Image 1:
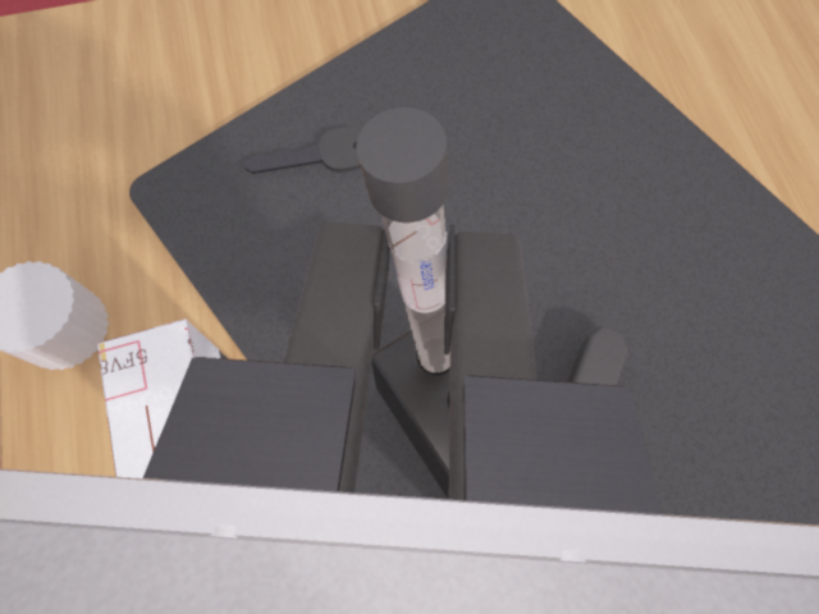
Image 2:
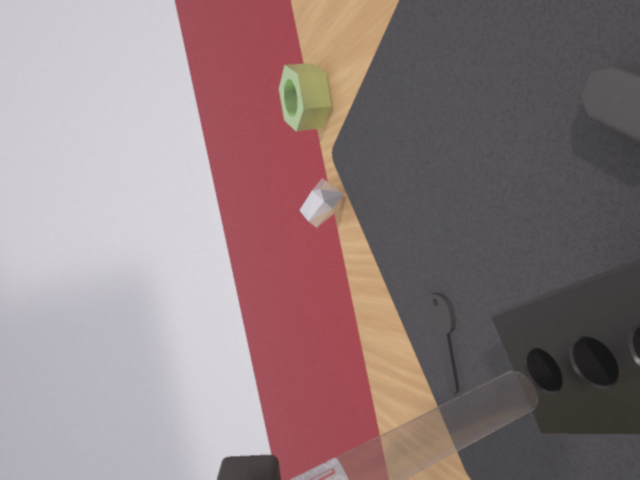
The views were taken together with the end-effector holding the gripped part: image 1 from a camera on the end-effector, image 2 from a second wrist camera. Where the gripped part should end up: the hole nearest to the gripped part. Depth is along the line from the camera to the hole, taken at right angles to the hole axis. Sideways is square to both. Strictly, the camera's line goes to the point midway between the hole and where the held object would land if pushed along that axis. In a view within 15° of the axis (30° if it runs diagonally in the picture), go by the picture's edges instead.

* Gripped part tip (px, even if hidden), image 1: (436, 356)
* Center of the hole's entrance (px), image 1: (436, 355)
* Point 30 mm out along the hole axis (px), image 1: (443, 326)
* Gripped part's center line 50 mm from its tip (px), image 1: (425, 289)
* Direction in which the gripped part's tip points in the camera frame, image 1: [0.08, 0.37, 0.93]
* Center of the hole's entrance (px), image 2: (542, 370)
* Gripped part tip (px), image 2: (523, 389)
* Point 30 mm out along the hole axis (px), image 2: (448, 410)
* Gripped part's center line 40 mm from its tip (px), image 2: (382, 462)
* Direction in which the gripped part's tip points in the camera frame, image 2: [0.90, -0.29, 0.32]
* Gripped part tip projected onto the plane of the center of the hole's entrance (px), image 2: (550, 377)
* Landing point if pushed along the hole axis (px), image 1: (434, 364)
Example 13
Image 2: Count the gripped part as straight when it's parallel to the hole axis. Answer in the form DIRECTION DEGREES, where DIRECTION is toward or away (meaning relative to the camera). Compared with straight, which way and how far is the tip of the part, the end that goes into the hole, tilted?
toward 5
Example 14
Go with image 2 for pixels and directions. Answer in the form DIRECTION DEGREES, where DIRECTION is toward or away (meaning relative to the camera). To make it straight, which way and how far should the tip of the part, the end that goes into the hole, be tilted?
away 5
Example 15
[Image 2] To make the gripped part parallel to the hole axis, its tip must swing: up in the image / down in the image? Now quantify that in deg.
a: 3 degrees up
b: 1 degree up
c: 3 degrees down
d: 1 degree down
c
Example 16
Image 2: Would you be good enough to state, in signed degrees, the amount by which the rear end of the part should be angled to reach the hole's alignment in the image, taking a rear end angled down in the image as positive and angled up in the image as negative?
-3°
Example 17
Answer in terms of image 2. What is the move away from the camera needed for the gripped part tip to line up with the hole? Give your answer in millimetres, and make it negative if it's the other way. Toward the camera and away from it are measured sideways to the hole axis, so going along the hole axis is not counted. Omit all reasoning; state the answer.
1.6
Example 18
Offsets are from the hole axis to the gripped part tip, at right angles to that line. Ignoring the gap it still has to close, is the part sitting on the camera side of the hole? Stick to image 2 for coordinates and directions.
Yes
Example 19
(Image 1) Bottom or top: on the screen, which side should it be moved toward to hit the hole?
top
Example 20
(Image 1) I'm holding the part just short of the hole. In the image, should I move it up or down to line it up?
up
